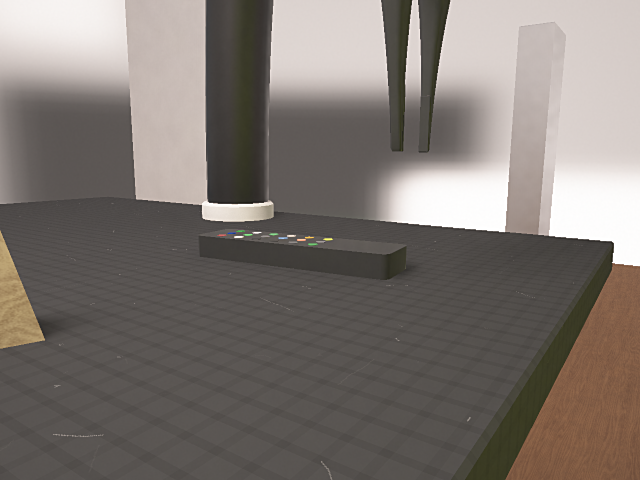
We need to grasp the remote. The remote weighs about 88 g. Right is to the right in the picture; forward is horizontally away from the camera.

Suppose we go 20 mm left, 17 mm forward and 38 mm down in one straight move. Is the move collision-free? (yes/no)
yes
